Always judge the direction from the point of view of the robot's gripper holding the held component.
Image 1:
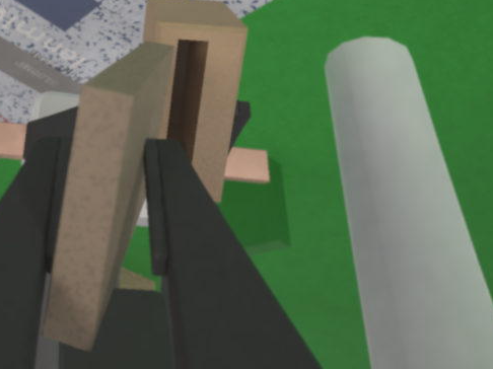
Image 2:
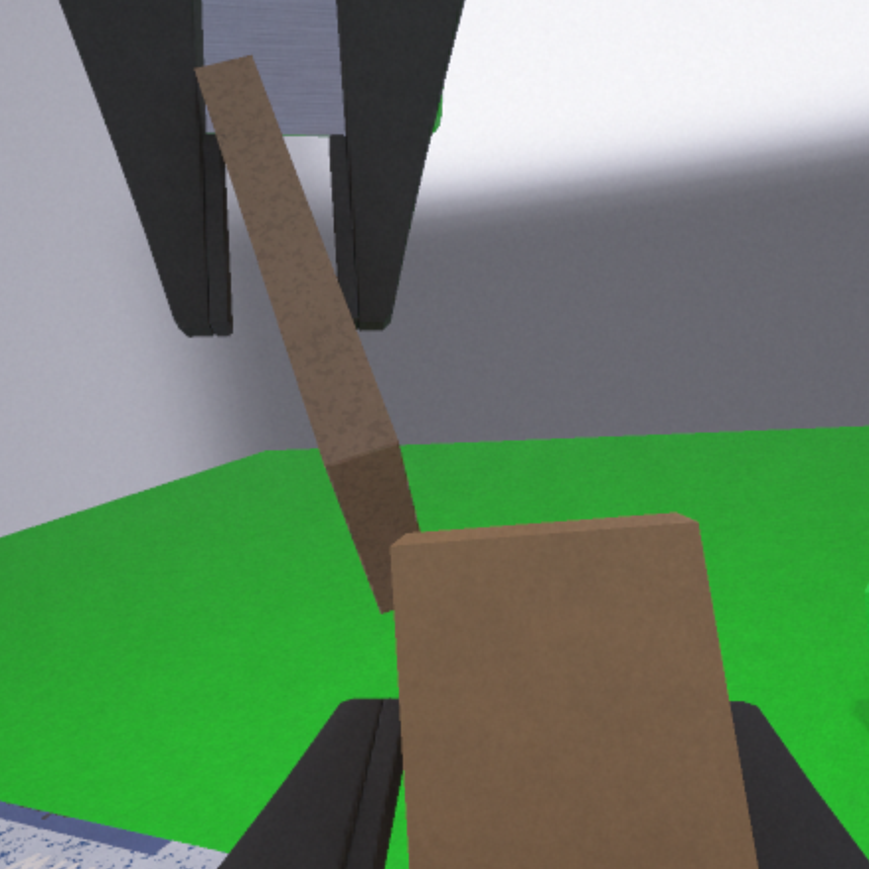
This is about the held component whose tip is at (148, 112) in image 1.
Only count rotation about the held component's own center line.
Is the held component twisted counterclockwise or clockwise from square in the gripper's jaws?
clockwise
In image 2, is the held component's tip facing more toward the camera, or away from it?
toward
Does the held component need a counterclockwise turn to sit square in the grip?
yes
